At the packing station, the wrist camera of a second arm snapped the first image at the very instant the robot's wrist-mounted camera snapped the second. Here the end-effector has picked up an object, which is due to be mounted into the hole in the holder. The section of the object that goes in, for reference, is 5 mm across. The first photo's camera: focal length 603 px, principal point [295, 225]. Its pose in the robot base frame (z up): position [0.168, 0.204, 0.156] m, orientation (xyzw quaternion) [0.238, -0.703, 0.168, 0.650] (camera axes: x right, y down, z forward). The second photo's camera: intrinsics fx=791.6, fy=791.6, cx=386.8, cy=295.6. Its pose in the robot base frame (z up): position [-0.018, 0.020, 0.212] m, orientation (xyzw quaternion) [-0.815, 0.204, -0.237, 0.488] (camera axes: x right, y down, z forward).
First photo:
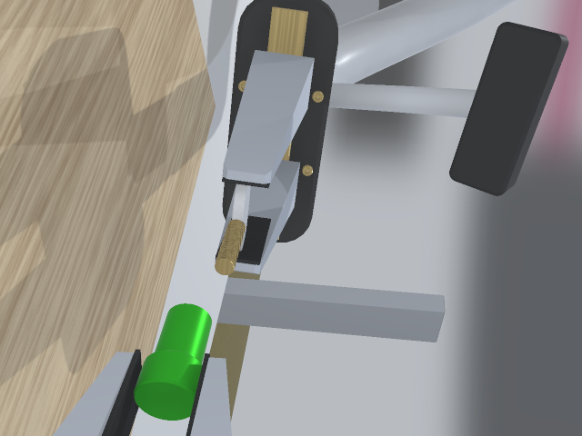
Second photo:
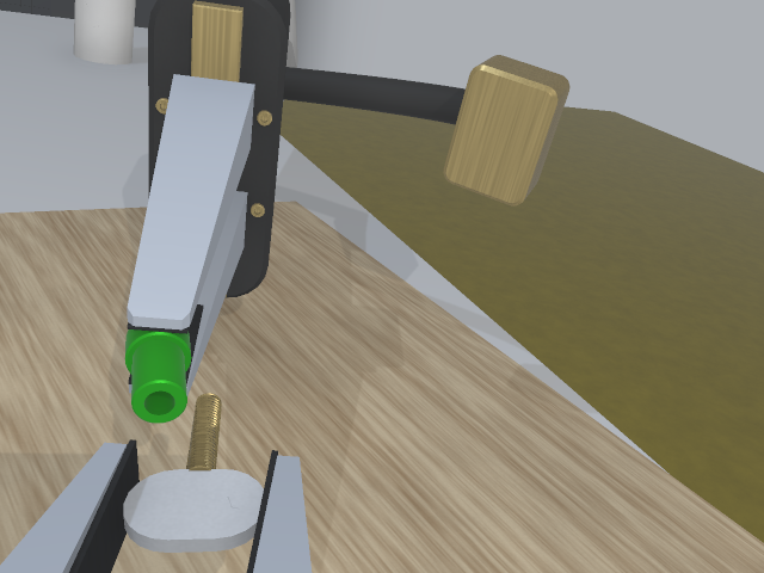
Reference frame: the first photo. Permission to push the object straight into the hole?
No. Swing the object's rear end 8 degrees closer to the camera, pivoting on its tip. Shift the object 4.8 mm left and 10.1 mm farther from the camera. Then push it straight in.
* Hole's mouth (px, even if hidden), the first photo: [189, 318]
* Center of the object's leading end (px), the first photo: [224, 267]
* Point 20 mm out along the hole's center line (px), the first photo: [205, 264]
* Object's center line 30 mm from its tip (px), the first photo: [241, 210]
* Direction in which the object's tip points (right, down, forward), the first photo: [-0.06, 0.49, -0.87]
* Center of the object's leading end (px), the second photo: [208, 402]
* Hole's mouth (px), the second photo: [159, 403]
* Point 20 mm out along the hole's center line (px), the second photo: [161, 470]
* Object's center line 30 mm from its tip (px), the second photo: [195, 518]
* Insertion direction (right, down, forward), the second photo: [-0.25, -0.50, 0.83]
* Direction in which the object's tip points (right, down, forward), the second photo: [-0.12, -0.49, 0.86]
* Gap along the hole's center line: 9.6 mm
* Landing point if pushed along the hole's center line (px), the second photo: [205, 373]
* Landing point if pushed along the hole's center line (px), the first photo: [217, 294]
